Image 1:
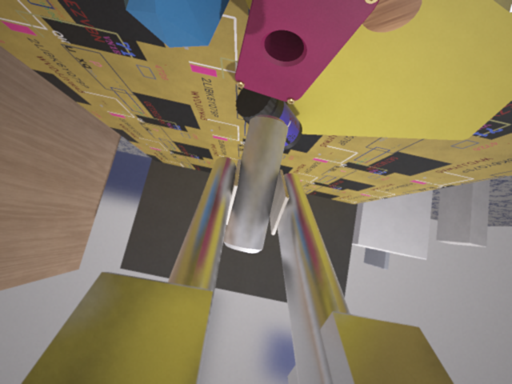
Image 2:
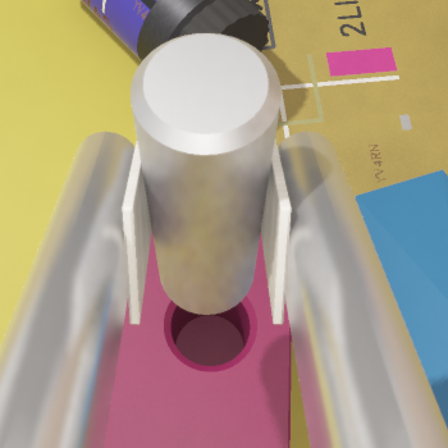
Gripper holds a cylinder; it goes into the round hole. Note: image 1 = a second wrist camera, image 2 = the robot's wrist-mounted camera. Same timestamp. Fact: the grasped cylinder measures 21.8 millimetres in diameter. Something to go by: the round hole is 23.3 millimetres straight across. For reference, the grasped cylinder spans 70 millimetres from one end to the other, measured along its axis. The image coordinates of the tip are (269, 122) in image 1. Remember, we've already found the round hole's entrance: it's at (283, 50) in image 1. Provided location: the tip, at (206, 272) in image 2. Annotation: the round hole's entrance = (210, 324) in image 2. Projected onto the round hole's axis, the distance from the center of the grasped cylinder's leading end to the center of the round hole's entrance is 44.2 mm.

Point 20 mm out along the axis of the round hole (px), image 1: (276, 80)
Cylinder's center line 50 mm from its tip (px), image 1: (250, 210)
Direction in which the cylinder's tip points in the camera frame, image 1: [0.21, -0.97, 0.08]
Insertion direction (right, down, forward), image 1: [0.21, -0.97, 0.16]
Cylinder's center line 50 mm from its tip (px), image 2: (206, 158)
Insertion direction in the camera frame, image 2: [0.00, 0.40, 0.92]
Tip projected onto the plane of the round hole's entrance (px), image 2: (206, 319)
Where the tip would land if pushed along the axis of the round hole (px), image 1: (284, 52)
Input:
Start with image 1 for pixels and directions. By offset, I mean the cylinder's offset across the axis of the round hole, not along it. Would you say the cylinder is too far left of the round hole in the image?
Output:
No
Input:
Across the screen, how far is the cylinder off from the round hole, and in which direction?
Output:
1 mm to the right
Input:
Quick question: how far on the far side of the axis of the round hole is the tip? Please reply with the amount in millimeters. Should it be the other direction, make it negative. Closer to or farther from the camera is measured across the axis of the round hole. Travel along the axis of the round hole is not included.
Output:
+2
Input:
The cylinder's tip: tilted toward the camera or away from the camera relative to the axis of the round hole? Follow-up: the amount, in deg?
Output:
Toward, 5°
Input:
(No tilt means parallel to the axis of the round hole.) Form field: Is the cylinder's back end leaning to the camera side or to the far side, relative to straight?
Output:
The back end leans 5° to the far side.
